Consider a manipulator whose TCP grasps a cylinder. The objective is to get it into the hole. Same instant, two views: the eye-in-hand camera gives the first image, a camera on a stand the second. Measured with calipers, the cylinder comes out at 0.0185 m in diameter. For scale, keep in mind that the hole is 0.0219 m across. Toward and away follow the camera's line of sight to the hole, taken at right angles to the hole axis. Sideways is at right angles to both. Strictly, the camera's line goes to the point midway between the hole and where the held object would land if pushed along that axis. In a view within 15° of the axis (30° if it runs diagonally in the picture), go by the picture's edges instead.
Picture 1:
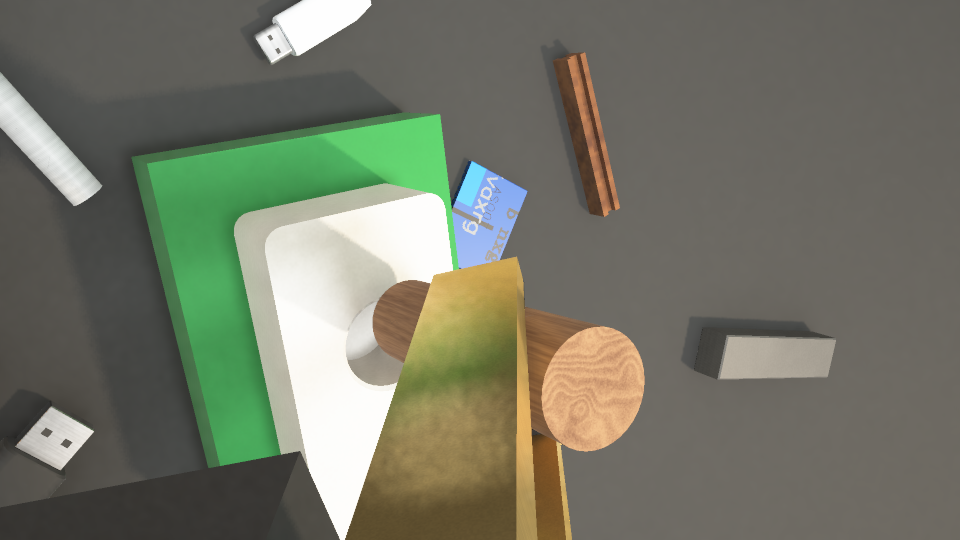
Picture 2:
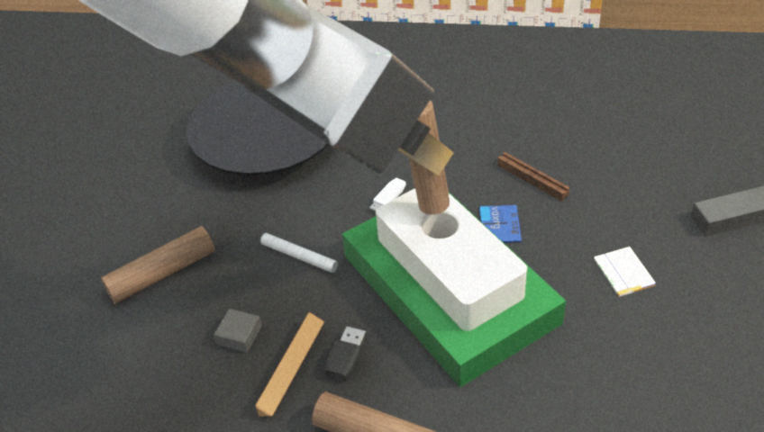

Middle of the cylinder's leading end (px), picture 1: [411, 320]
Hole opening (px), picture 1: [389, 343]
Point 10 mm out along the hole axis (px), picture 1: [409, 355]
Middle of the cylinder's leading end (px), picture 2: [434, 204]
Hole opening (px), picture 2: [439, 224]
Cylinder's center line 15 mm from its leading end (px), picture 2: [430, 184]
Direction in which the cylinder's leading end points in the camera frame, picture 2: [0.19, 0.74, 0.64]
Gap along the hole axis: 9 mm
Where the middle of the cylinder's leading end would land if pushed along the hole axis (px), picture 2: [434, 215]
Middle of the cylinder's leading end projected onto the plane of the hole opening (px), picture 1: [392, 310]
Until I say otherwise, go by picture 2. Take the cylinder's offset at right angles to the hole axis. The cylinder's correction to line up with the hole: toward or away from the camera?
Toward
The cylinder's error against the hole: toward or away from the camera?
Away
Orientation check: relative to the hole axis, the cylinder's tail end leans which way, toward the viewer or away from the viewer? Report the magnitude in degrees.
Away, 3.8 deg
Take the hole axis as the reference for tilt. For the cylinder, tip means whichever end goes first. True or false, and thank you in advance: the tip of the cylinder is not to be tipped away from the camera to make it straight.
False
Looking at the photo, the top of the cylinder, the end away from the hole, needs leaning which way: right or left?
right
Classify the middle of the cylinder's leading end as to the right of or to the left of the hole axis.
Left
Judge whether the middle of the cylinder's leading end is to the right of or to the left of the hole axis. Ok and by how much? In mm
Left, 3 mm
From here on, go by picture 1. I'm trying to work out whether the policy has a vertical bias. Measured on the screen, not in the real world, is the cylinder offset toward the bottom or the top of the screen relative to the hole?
Top
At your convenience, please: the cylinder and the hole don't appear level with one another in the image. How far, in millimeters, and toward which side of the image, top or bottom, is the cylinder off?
Toward the top, 7 mm
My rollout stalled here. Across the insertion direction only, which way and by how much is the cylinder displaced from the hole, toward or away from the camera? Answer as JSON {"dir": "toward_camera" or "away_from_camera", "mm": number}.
{"dir": "toward_camera", "mm": 4}
